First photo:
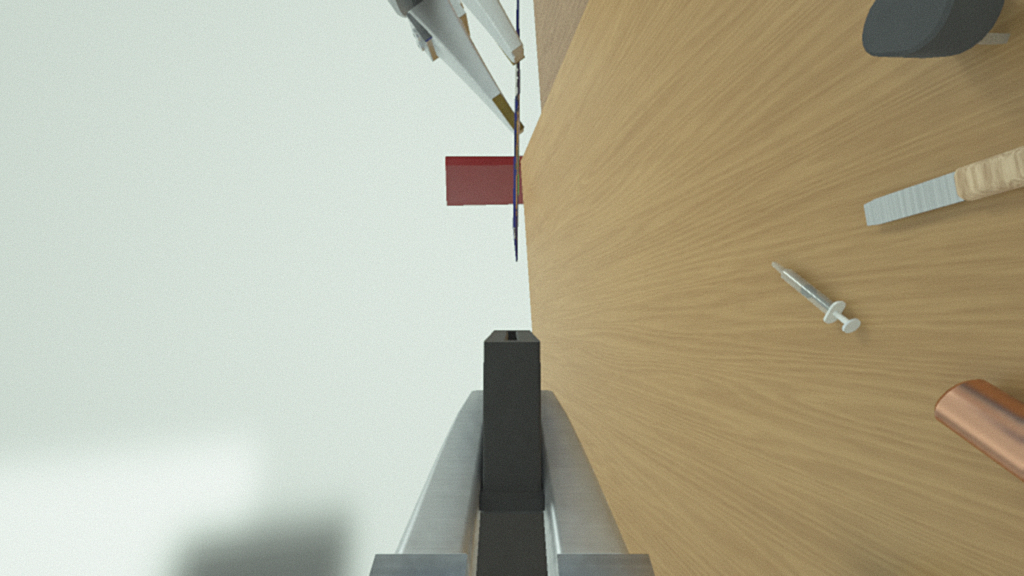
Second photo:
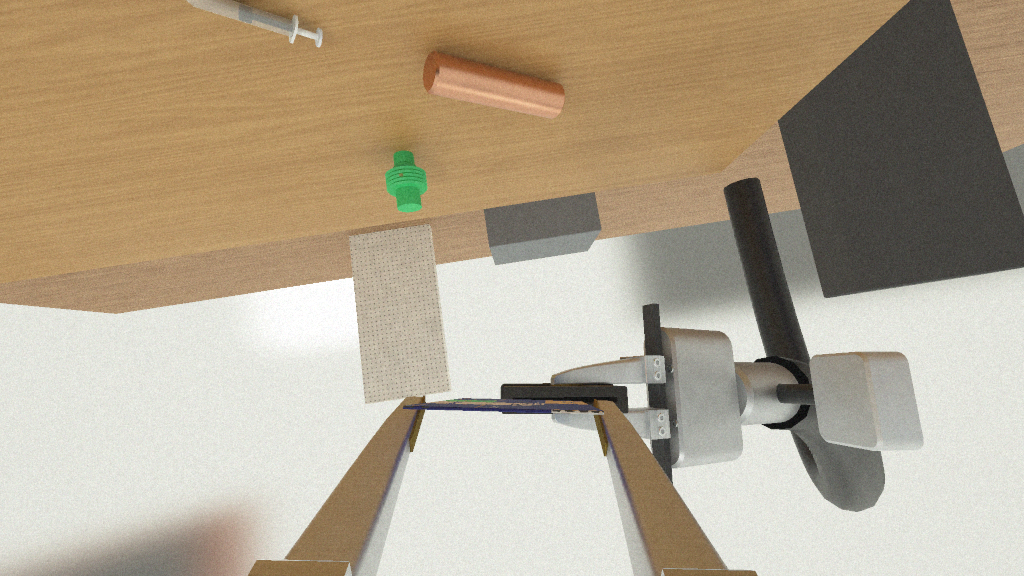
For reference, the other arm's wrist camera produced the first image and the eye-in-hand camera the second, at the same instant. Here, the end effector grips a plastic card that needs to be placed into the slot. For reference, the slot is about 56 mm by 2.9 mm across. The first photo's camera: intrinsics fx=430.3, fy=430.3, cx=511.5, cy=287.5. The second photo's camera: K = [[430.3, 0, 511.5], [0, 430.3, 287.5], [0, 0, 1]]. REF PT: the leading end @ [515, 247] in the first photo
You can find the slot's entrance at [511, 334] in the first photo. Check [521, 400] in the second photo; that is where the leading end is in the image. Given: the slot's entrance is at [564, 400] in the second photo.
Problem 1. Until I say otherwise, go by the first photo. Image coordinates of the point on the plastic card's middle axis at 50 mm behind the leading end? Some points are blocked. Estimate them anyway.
[517, 124]
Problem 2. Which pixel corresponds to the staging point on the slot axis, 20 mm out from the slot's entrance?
[511, 272]
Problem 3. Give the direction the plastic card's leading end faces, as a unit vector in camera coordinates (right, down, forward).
[-0.02, 0.99, -0.14]
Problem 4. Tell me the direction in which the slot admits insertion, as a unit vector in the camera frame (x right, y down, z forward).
[0.00, 1.00, -0.05]
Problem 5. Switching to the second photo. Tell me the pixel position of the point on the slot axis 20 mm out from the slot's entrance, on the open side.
[570, 401]
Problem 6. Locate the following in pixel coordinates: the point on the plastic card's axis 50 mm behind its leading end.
[512, 404]
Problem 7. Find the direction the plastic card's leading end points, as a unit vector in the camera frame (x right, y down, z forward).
[0.08, 0.22, 0.97]
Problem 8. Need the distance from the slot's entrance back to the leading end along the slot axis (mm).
31.5 mm
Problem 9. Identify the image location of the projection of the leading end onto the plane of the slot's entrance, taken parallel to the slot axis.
[519, 397]
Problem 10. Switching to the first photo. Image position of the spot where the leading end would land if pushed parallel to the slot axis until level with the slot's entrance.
[515, 330]
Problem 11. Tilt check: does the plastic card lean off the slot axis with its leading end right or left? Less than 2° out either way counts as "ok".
ok
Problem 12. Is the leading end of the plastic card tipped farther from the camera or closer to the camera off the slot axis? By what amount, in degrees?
Closer, 5°
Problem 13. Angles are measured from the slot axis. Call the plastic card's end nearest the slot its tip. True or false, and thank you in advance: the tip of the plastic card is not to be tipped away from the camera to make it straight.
False
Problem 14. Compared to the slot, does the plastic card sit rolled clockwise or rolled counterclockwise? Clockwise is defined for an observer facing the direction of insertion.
Clockwise
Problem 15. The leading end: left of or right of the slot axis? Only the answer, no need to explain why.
Right
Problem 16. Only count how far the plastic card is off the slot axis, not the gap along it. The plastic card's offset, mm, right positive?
1.2 mm
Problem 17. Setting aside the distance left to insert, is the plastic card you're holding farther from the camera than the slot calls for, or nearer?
Farther
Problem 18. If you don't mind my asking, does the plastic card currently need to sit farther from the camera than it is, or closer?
closer
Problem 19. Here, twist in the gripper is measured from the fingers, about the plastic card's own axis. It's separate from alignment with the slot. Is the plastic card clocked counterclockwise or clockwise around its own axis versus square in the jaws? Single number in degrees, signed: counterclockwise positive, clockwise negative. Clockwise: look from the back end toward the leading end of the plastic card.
0
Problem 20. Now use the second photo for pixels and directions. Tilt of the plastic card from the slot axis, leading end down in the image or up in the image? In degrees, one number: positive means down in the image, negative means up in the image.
+1
